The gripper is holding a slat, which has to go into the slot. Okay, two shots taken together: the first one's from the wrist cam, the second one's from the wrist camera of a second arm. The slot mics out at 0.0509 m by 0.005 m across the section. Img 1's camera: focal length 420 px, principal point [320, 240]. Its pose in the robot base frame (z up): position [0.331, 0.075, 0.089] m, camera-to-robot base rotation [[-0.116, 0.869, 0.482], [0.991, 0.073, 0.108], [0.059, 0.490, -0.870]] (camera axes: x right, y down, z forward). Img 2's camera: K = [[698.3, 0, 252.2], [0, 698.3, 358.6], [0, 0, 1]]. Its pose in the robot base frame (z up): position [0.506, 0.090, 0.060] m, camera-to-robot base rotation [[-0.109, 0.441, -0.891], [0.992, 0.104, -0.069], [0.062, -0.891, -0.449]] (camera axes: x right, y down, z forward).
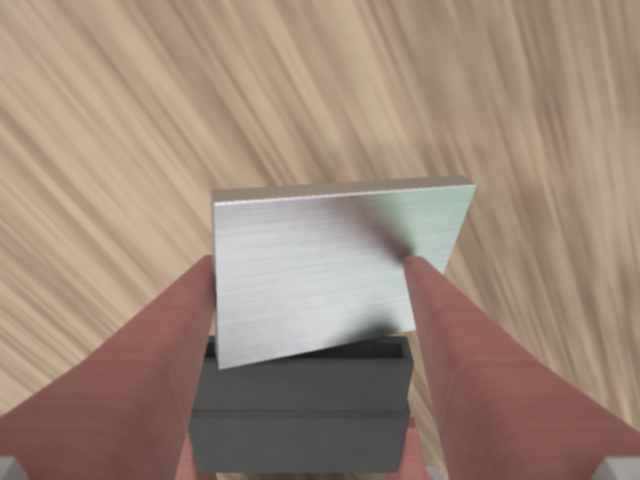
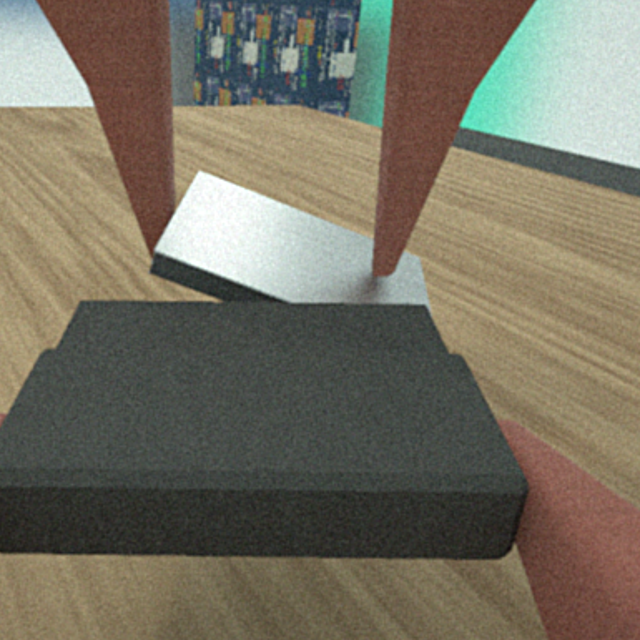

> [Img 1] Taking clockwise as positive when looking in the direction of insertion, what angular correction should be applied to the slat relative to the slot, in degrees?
19°
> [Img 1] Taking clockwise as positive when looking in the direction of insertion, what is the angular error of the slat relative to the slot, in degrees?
-19°
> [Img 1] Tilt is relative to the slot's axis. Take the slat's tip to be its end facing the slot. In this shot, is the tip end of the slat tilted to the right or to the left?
It's tilted to the left.
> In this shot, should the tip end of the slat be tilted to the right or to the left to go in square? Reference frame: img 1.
It should be tilted to the right.
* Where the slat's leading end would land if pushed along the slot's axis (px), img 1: [326, 349]
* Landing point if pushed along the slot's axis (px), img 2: [296, 325]
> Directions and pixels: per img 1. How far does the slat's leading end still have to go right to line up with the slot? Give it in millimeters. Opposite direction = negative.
-7
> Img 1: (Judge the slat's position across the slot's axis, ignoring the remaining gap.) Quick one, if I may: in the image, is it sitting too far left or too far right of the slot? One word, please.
right
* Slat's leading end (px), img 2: [295, 316]
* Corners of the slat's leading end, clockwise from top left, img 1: [215, 353], [413, 315], [422, 328], [219, 370]
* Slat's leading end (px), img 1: [326, 340]
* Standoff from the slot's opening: 3 mm
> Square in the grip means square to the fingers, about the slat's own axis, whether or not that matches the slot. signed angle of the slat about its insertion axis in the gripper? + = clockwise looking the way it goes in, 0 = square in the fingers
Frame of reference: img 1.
-19°
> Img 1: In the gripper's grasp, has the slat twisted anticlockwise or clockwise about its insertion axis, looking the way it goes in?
Anticlockwise
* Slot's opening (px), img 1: [296, 348]
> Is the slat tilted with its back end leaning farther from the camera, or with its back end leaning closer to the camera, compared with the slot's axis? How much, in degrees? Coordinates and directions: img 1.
Closer, 3°
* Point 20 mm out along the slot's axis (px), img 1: [295, 283]
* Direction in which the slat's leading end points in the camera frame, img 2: [-0.11, 0.54, -0.84]
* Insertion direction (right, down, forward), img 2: [-0.01, 0.50, -0.86]
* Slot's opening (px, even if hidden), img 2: [252, 326]
